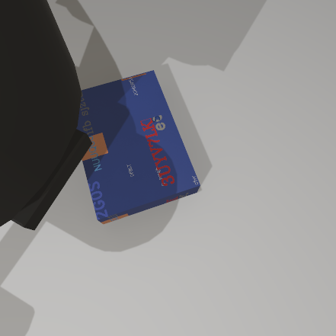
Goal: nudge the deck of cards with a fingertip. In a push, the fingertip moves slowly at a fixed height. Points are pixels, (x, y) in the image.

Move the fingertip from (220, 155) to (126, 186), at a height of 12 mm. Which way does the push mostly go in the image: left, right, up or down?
left

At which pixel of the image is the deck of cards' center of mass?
(130, 142)

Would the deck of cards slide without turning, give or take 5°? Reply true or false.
false
